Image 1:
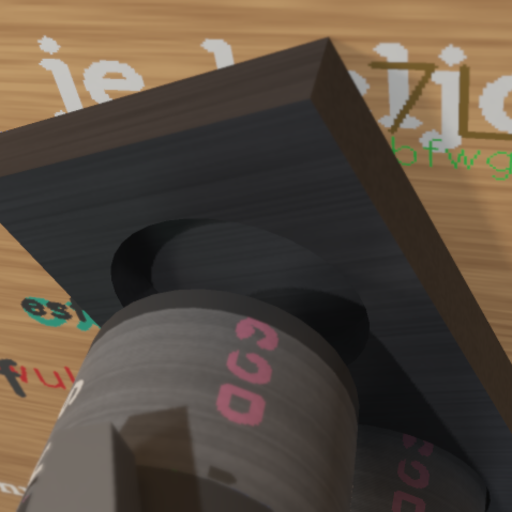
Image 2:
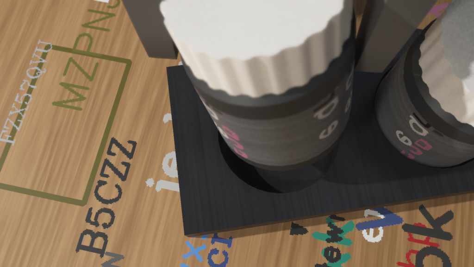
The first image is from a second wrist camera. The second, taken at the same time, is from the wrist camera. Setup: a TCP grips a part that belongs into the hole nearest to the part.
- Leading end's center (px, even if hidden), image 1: (221, 387)
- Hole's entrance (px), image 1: (236, 307)
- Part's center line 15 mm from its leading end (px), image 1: (200, 469)
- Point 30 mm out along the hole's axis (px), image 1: (179, 486)
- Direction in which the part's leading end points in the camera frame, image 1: [0.21, -0.55, 0.81]
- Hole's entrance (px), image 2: (278, 132)
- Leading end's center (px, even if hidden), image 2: (283, 112)
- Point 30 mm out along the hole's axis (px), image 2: (289, 97)
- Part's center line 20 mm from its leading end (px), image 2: (274, 74)
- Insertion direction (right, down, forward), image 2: [0.00, 0.31, 0.95]
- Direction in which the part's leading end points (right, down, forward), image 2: [0.22, 0.44, 0.87]
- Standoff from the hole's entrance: 14.3 mm
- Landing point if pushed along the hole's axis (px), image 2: (278, 127)
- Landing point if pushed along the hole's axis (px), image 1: (246, 307)

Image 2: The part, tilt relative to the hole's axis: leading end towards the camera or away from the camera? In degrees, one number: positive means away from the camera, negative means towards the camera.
-5

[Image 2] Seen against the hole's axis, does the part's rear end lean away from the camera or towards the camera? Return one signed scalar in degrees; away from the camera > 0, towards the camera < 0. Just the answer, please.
5

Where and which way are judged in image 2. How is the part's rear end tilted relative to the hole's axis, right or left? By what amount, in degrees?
15° left

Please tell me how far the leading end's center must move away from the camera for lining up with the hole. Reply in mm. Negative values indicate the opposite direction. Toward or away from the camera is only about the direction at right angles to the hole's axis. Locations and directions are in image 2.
-1.6

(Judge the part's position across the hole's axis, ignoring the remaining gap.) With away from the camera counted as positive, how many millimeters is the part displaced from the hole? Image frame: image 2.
1.6 mm
